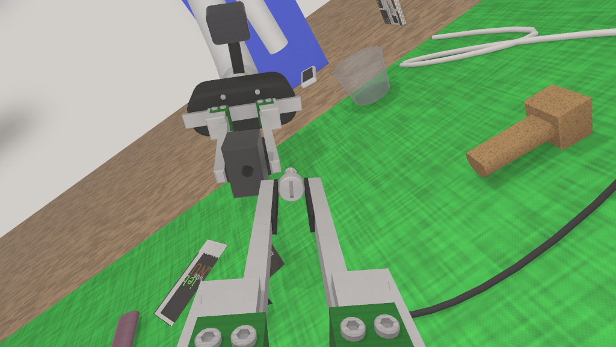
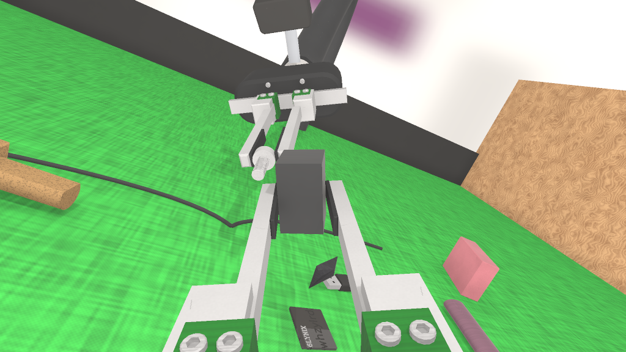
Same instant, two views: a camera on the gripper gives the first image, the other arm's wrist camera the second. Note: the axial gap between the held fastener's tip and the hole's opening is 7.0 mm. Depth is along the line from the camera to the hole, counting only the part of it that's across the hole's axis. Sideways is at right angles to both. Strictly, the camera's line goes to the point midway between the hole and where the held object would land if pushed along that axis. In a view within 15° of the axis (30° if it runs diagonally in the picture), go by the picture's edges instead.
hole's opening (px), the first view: (247, 171)
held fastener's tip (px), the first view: (290, 172)
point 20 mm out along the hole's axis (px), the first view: (243, 187)
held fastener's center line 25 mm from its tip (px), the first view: (291, 188)
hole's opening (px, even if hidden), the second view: (302, 178)
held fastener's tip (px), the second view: (257, 175)
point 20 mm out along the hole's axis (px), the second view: (306, 167)
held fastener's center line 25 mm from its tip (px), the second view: (265, 156)
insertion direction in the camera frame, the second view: [-0.09, 0.35, -0.93]
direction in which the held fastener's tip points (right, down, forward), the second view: [-0.06, 0.51, -0.86]
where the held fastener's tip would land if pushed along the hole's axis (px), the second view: (254, 179)
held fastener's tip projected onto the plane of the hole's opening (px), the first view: (290, 167)

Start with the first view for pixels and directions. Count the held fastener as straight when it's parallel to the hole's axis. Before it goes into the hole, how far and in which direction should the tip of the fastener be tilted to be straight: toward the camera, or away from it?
9.9° toward the camera

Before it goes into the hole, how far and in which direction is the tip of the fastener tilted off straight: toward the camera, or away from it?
9.9° away from the camera

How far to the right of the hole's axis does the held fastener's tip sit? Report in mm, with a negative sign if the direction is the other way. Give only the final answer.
27.7

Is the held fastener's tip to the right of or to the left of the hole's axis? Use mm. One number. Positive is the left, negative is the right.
-27.7

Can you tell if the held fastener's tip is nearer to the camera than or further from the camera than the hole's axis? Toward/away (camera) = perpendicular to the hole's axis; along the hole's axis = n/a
nearer

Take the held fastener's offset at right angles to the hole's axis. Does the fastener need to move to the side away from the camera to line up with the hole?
Yes

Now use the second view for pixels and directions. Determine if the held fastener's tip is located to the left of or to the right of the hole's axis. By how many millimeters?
left, 24.2 mm
